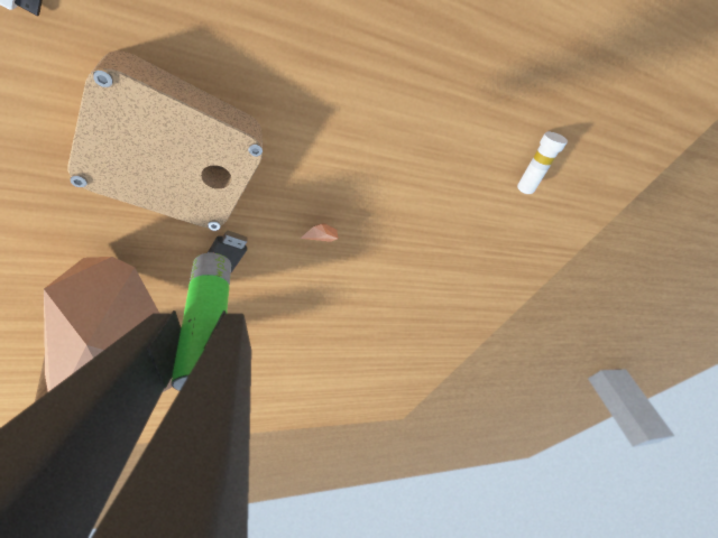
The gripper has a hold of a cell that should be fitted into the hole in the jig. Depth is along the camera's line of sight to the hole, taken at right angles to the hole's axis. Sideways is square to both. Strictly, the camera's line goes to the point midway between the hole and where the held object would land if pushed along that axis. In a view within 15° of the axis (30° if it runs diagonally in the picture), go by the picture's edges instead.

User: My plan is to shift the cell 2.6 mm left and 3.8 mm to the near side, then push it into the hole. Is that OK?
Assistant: No. That move goes the wrong way. Tilt the cell's back end 2.4° to the near side, pivoting on its tip. Move the cell 2.6 mm left and 3.8 mm to the far side. Then guide it straight in.
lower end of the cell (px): (212, 263)
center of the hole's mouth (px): (216, 177)
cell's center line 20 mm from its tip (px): (207, 305)
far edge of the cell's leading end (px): (211, 274)
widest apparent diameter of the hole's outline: 31 px
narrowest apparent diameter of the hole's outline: 23 px
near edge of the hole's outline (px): (217, 165)
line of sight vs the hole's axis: 35.0°
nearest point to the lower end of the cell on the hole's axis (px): (205, 269)
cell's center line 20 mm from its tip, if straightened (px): (208, 304)
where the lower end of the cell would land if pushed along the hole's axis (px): (222, 172)
